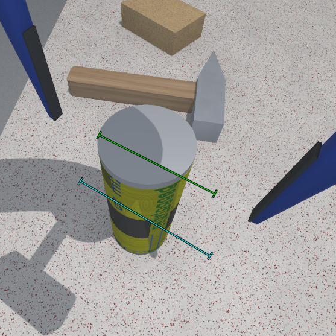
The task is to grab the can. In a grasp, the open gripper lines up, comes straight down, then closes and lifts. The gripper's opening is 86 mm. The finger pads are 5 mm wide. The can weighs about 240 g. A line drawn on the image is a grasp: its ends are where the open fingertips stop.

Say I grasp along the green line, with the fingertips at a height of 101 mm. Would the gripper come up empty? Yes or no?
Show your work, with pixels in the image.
Open fingertips: (99, 135) and (214, 193)
Way in: clear.
The fingers overlap it by 33 mm from their tips.
Width at the pads: 50 mm
Once gripped, the pads press on it about 15° from head-on.
Weight: about 240 g
Center of mass: (142, 196), 9 mm horizontally from the middle of where it's gripped
The pads can hold that.
Answer: No
